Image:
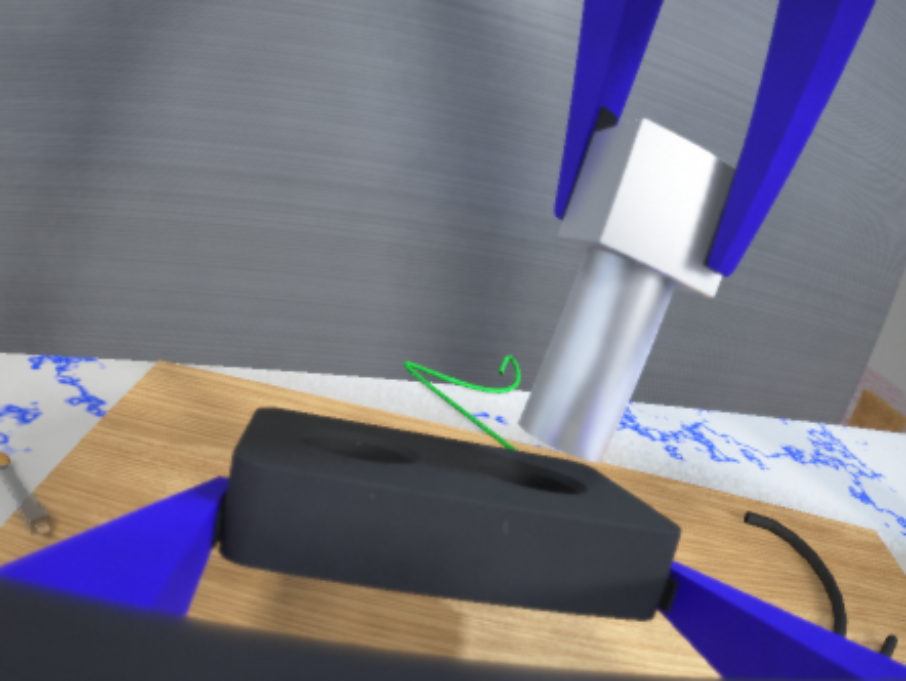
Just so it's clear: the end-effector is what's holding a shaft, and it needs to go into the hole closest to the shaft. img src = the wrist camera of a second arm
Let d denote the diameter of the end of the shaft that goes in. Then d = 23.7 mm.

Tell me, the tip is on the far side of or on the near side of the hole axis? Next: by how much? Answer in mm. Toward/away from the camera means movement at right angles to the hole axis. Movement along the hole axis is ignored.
Unclear from this view: probably between 4.0 mm to the near side and 8.0 mm to the far side. I'd look again from closer, or from another side.

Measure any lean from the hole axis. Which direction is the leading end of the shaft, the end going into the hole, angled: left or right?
left

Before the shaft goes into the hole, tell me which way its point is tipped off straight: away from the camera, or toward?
Away

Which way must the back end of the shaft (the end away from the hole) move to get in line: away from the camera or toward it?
Away from the camera

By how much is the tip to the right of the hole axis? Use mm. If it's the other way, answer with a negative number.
5.8

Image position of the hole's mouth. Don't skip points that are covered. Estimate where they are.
(528, 474)

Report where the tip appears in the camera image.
(560, 441)

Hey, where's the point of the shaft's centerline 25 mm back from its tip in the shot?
(599, 349)

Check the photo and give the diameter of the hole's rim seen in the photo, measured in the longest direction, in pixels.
107 px

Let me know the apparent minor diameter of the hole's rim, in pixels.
20 px

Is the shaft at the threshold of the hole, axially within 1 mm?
no

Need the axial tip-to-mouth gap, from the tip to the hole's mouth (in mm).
9.7 mm

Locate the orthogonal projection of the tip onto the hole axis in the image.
(537, 437)

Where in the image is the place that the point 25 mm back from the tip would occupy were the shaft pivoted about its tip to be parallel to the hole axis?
(582, 343)

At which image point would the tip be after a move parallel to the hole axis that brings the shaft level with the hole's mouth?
(551, 477)
